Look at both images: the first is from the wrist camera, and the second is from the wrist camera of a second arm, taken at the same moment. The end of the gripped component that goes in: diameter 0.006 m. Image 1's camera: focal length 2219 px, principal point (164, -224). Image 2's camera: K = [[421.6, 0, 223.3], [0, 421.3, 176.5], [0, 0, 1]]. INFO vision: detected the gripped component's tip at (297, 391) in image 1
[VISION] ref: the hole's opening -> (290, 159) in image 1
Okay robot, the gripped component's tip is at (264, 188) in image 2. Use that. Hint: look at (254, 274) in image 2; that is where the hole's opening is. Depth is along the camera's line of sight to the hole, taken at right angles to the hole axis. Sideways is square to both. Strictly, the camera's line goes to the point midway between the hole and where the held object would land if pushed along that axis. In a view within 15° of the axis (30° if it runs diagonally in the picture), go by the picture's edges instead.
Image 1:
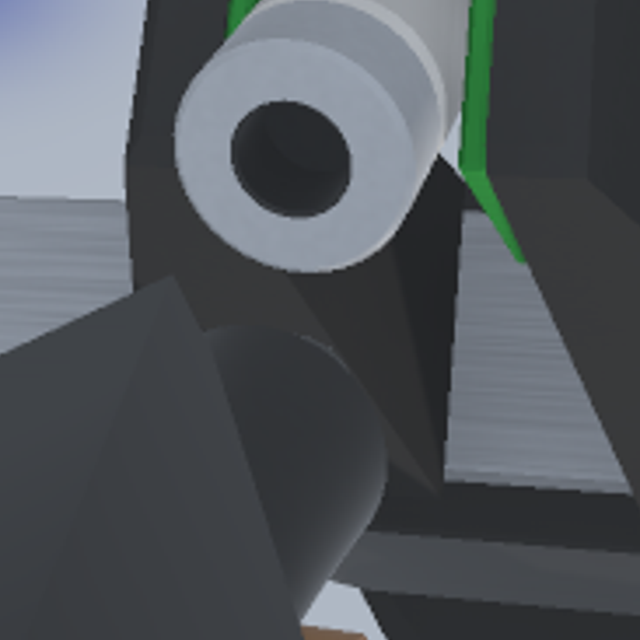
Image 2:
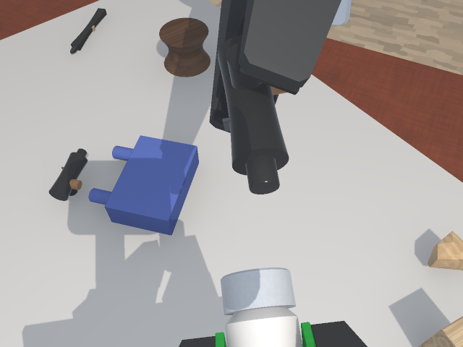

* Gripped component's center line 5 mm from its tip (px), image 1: (266, 439)
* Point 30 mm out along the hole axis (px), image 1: (94, 449)
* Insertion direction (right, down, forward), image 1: [0.32, -0.24, 0.92]
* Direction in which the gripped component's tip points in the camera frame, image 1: [0.33, -0.17, 0.93]
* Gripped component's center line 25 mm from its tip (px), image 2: (247, 85)
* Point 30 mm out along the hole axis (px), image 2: (236, 136)
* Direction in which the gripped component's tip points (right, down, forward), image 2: [0.11, 0.89, -0.44]
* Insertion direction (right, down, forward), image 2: [0.11, 0.92, -0.38]
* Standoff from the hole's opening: 15.3 mm
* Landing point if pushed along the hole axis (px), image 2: (276, 267)
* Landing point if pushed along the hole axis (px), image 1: (373, 251)

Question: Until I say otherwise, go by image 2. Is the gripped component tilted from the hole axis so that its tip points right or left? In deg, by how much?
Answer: Right, 0.5°

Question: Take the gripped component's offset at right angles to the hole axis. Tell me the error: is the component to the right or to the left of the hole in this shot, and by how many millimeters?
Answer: To the right, 4.2 millimeters

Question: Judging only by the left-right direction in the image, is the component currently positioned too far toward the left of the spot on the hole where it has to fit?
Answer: No

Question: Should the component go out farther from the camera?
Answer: Yes
